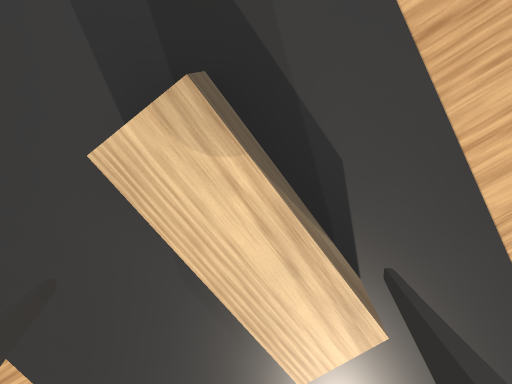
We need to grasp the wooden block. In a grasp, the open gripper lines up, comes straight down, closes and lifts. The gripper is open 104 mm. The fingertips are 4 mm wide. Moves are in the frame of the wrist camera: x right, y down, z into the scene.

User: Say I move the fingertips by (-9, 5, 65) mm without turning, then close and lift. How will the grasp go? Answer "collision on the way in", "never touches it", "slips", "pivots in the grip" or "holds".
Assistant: collision on the way in

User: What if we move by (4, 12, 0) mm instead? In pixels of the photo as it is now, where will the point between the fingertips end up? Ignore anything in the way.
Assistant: (232, 314)

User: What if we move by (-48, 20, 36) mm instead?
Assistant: (111, 306)

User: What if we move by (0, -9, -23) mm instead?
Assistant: (209, 264)
